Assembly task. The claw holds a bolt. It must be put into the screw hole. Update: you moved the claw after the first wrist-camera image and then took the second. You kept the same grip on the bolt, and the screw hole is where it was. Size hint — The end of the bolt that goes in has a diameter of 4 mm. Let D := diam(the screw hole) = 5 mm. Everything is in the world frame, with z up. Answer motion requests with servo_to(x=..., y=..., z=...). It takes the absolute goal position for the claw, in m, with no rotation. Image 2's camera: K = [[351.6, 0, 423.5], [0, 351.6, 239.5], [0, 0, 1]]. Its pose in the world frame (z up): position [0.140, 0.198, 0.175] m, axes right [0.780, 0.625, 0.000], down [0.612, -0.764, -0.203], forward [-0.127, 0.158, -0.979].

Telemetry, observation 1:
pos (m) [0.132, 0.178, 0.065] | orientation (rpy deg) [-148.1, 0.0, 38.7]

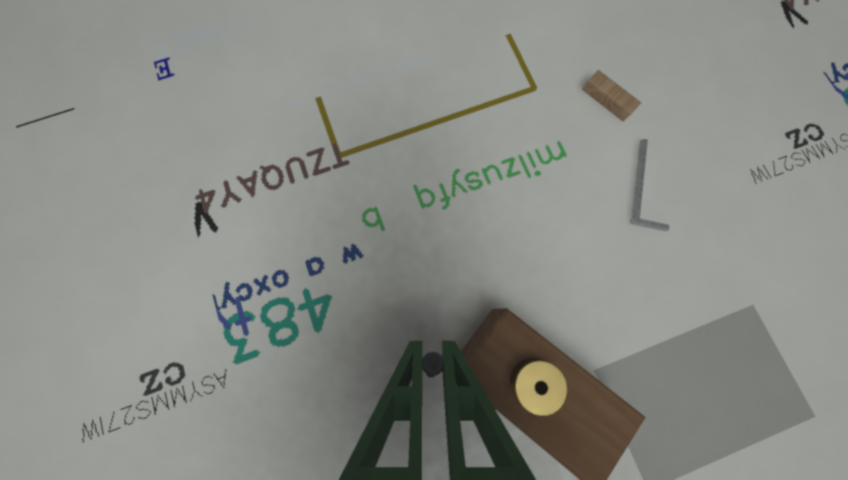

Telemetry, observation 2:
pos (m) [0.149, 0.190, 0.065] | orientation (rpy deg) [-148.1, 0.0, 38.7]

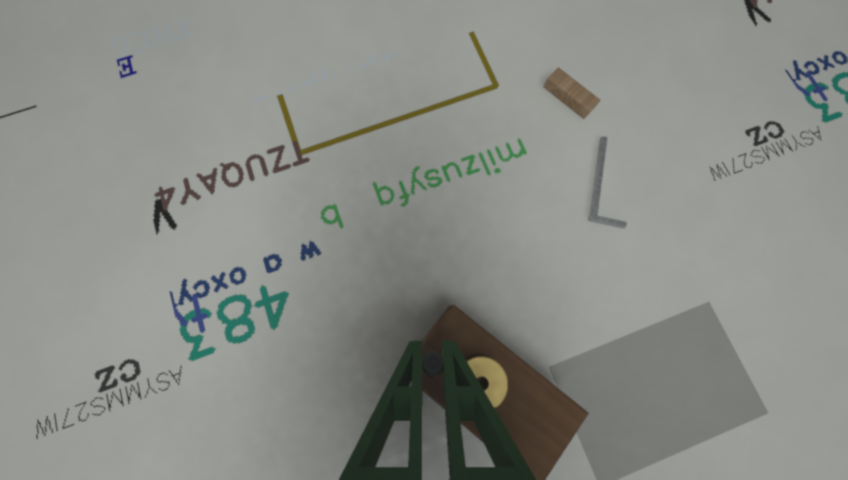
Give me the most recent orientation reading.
[-148.1, 0.0, 38.7]
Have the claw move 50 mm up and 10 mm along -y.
servo_to(x=0.149, y=0.180, z=0.115)
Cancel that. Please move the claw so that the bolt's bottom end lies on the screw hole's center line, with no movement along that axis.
servo_to(x=0.167, y=0.197, z=0.065)
